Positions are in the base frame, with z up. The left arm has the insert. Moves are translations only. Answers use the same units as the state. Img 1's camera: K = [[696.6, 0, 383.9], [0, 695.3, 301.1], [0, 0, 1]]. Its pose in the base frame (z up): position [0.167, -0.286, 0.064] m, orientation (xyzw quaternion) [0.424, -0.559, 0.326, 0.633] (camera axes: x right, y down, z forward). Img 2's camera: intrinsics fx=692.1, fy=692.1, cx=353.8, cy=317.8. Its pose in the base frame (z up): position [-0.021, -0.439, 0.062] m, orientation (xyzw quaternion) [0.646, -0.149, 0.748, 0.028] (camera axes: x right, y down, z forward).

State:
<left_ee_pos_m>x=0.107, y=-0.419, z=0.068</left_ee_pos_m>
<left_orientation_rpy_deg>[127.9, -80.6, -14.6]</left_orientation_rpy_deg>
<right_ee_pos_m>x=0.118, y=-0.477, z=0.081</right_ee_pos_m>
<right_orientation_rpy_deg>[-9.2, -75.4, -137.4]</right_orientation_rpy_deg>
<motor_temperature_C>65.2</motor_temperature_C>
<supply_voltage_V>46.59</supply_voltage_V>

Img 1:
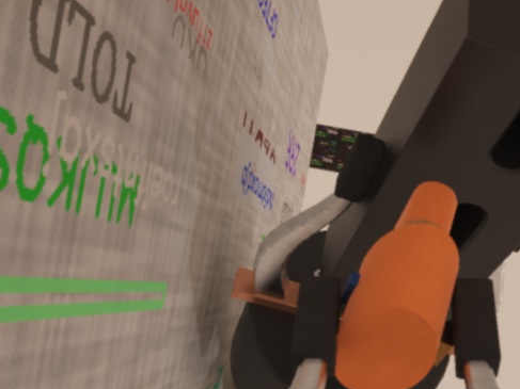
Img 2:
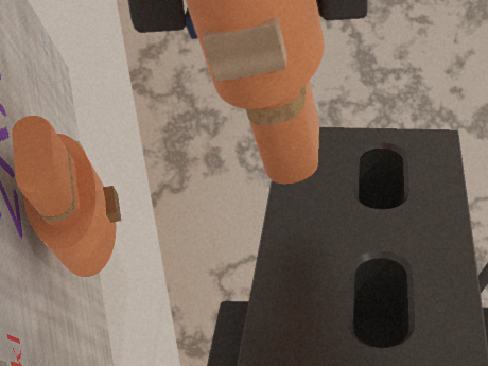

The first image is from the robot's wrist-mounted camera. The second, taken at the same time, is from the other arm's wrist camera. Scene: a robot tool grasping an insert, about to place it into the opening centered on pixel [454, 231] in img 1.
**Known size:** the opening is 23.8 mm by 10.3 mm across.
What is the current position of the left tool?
x=0.107, y=-0.419, z=0.068

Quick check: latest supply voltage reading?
46.59 V
